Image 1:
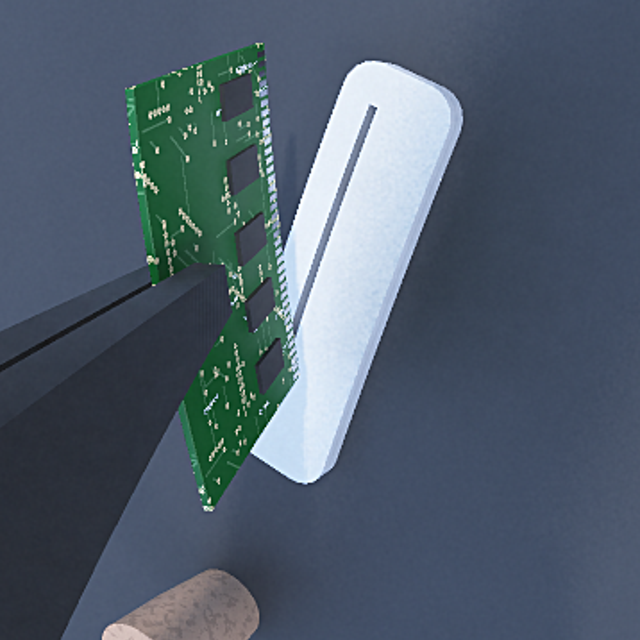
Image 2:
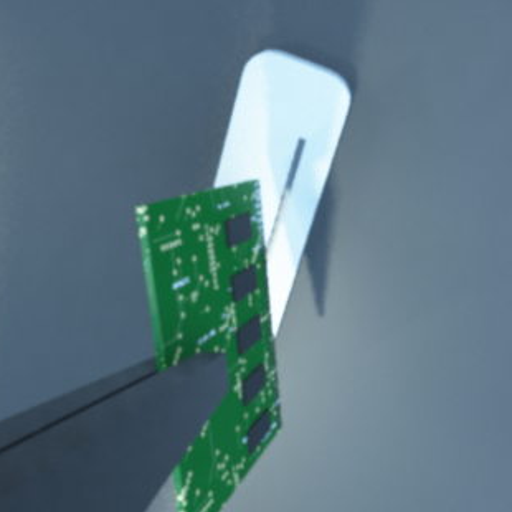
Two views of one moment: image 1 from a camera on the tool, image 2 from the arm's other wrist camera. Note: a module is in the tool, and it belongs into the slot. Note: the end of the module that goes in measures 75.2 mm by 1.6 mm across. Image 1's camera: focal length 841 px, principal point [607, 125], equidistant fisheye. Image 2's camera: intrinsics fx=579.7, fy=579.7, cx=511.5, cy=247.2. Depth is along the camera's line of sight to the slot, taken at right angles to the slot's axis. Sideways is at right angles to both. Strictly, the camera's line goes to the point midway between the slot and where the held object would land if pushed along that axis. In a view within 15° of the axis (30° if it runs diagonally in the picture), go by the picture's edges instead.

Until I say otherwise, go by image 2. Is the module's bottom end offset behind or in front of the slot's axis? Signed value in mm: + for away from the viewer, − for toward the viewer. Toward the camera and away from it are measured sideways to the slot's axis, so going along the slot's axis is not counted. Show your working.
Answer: Image 2: leading end at [269, 308], slot at [268, 253]
Image 1: leading end at [275, 219], slot at [318, 258]
Let g be the gap along the axis, d the offset away from image 2's camera, and s the offset to the right in image 2
s ≈ 5.5 mm
In image 2 it looks 14.9 mm out along the axis: 0.45 g + 0.89 d - 0.03 s = 14.9
In image 1 it looks 6.5 mm out along the axis: 0.54 g - 0.58 d + 0.61 s = 6.5
Solving: g = 15.6 mm, d = 9.1 mm
Answer: 9.1
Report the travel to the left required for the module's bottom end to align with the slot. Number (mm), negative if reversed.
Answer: 5.5
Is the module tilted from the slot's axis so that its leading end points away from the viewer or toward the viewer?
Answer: Away
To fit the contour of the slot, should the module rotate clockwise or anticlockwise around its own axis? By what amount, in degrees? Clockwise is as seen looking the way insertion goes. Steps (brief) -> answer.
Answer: Across its leading end, its midline runs from [257, 183] to [279, 421]
Matched to the slot, that would run from [307, 193] to [234, 413]
So it's rolled about 22° anticlockwise
Answer: Clockwise, 22 degrees
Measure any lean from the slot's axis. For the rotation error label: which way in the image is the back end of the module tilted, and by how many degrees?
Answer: Left, 16°
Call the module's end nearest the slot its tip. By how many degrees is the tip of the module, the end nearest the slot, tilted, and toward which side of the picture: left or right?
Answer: 16° to the right
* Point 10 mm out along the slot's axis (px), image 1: [295, 264]
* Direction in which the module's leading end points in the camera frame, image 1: [0.00, -0.22, 0.98]
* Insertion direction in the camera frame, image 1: [0.20, -0.01, 0.98]
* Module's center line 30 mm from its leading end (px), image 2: [217, 348]
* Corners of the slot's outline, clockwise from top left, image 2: [297, 140], [305, 143], [242, 351], [235, 349]
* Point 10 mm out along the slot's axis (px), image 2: [262, 267]
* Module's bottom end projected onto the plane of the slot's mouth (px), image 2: [277, 283]
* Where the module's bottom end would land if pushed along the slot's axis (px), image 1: [313, 212]
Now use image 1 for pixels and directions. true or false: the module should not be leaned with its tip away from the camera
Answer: true
